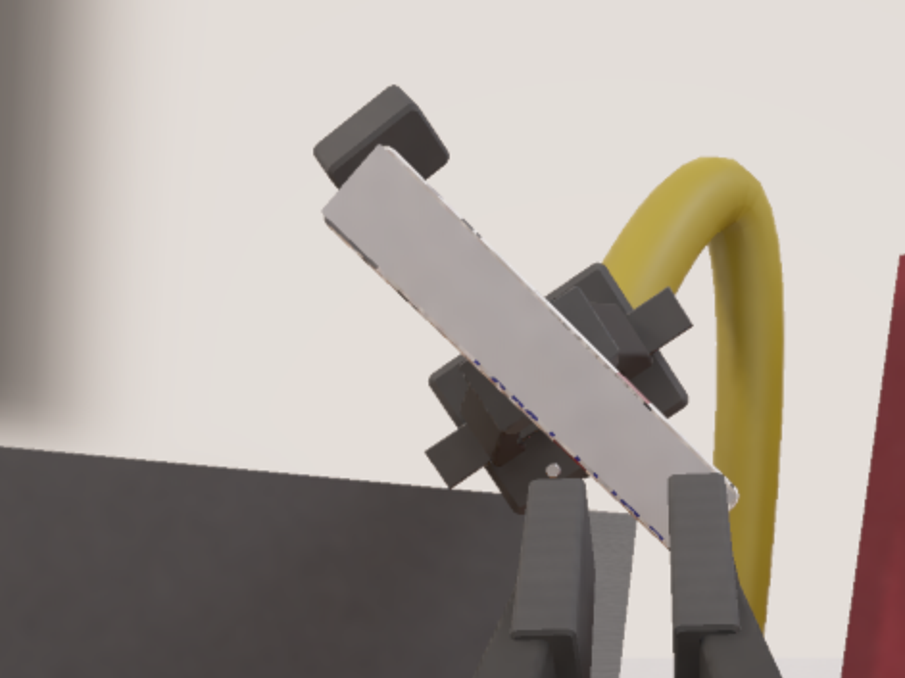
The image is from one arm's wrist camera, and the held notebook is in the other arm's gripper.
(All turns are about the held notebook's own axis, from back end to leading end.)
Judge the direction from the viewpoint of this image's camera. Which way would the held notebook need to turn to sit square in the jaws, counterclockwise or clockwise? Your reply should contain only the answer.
clockwise
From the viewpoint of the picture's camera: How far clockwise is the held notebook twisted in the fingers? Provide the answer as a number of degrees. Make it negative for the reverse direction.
-13
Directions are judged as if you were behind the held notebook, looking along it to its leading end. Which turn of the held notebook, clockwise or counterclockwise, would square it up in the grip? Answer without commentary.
counterclockwise
